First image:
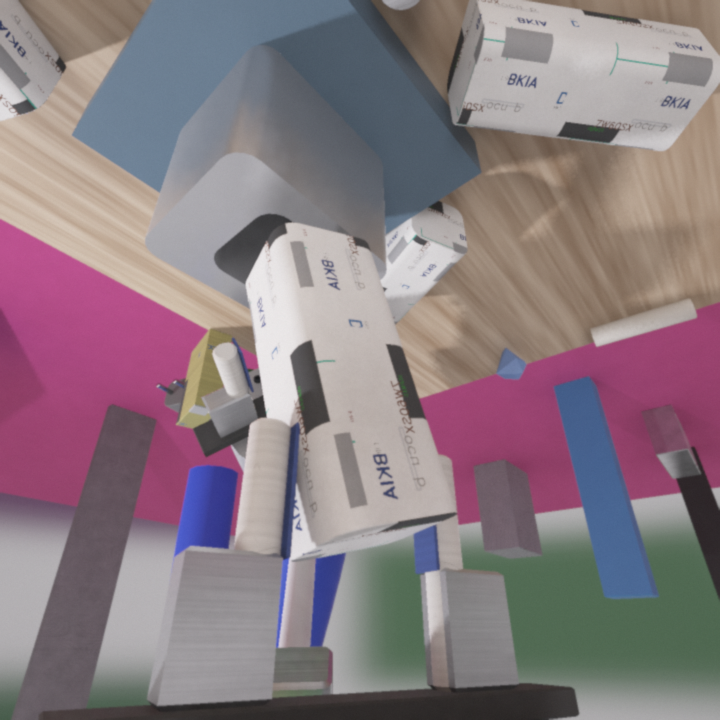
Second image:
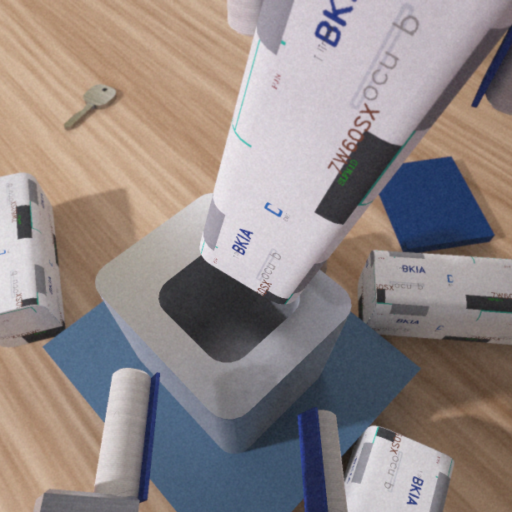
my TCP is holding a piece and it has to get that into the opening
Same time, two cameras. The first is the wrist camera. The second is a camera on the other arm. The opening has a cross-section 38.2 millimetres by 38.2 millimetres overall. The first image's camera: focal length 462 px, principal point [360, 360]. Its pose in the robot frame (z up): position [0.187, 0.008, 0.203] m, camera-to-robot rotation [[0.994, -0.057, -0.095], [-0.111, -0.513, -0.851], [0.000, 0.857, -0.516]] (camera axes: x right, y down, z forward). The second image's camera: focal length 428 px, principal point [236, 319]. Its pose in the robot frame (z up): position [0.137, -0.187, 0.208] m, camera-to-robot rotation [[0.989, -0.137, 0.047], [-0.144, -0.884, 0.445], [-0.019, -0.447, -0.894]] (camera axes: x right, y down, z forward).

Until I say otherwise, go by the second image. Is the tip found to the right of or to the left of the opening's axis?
Right

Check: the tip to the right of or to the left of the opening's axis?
Right

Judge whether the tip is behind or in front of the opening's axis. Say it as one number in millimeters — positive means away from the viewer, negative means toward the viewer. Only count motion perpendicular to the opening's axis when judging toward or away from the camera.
12

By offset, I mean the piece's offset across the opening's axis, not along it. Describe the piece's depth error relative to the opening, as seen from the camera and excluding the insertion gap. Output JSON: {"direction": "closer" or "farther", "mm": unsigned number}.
{"direction": "farther", "mm": 12}

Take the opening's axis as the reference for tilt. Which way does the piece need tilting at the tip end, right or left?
Right

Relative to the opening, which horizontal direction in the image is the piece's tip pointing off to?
Left

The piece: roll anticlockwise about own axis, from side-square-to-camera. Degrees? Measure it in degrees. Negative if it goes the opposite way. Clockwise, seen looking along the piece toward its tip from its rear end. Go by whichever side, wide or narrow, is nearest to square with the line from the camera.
-5

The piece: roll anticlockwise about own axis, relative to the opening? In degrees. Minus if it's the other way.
18

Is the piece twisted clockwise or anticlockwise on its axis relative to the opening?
Anticlockwise

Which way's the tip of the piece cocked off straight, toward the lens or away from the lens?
Away

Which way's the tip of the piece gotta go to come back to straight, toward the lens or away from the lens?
Toward
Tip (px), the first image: [307, 267]
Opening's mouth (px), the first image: [278, 263]
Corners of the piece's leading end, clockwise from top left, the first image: [278, 217], [376, 241], [329, 304], [240, 291]
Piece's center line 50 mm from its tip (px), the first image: [339, 401]
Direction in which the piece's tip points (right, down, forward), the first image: [-0.24, -0.86, 0.46]
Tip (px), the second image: [265, 244]
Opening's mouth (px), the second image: [229, 296]
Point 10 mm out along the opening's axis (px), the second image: [227, 280]
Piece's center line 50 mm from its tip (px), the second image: [330, 116]
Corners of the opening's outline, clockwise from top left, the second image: [148, 295], [231, 231], [310, 297], [226, 373]
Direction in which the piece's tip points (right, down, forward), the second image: [-0.22, 0.40, 0.89]
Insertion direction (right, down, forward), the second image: [0.02, 0.45, 0.89]
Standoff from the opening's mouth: 12 mm
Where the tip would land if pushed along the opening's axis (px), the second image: [264, 265]
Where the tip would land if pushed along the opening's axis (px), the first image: [309, 240]

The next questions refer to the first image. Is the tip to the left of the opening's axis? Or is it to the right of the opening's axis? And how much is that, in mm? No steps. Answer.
Right, 10 mm

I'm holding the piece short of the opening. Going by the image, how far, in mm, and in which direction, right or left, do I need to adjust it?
10 mm, left

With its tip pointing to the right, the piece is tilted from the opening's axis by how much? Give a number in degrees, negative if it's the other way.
-14

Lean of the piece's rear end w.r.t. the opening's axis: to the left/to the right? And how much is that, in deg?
Right, 14°
